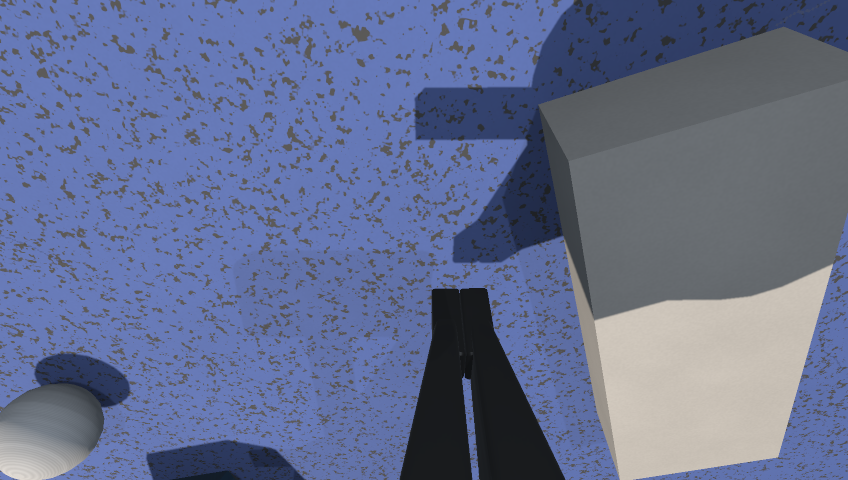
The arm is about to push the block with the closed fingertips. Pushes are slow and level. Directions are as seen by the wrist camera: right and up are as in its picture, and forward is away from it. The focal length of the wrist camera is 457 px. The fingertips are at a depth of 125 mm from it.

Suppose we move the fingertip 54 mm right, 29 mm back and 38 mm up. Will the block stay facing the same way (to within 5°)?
No

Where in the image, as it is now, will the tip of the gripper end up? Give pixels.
[727, 136]

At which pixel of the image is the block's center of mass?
[680, 314]

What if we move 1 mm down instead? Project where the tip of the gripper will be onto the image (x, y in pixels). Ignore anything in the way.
[458, 304]

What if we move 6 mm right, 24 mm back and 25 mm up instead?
[493, 200]

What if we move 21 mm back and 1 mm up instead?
[465, 310]

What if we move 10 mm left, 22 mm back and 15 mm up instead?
[423, 249]

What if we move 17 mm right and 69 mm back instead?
[640, 375]
